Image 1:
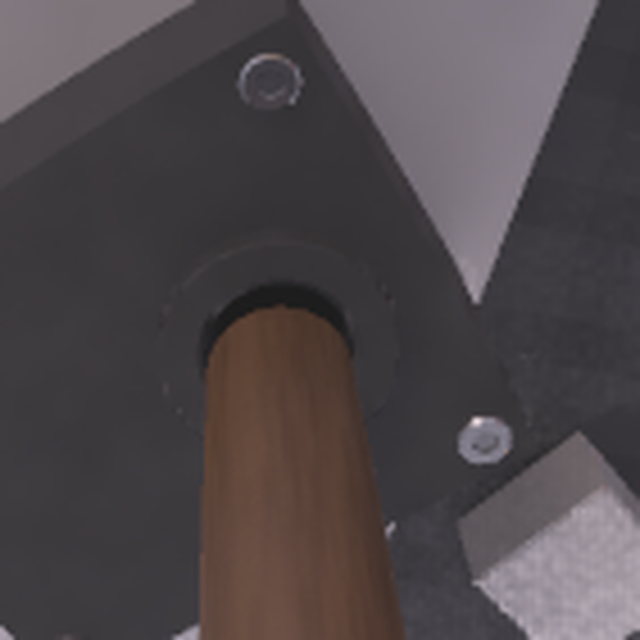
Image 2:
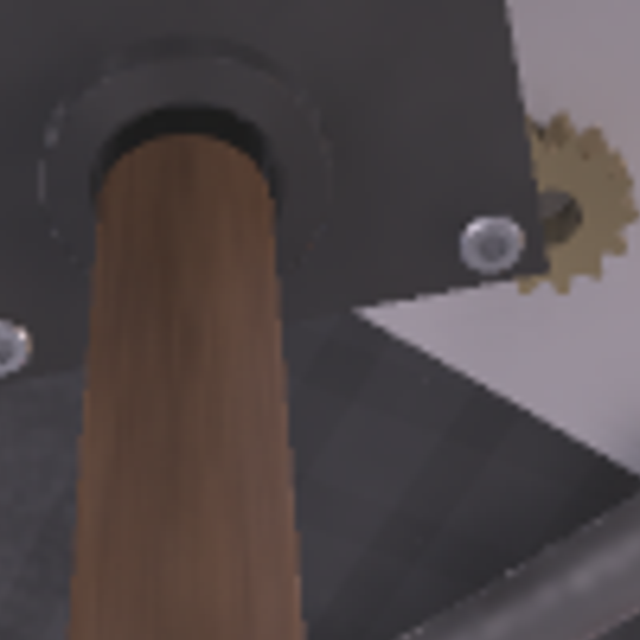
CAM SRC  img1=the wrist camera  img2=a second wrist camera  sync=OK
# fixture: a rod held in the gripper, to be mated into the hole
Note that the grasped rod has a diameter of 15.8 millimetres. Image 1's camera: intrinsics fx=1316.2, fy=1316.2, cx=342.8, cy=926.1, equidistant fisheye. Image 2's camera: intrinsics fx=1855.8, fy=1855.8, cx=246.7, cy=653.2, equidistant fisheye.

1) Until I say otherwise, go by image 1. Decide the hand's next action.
It's lined up and straight, so push it straight in.
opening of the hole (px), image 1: (279, 355)
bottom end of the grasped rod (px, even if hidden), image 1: (279, 366)
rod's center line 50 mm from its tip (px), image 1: (299, 609)
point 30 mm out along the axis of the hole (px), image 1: (289, 473)
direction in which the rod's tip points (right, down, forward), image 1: [-0.07, -0.73, 0.68]
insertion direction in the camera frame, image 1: [-0.07, -0.73, 0.68]
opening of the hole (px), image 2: (187, 187)
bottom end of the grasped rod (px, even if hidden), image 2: (185, 199)
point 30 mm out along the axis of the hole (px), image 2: (189, 365)
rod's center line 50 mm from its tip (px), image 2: (185, 542)
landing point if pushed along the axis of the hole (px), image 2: (184, 185)
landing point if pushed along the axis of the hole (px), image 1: (278, 357)

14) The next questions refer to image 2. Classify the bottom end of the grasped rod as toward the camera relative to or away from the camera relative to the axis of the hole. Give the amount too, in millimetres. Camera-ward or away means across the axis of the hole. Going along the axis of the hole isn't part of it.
toward, 0.2 mm
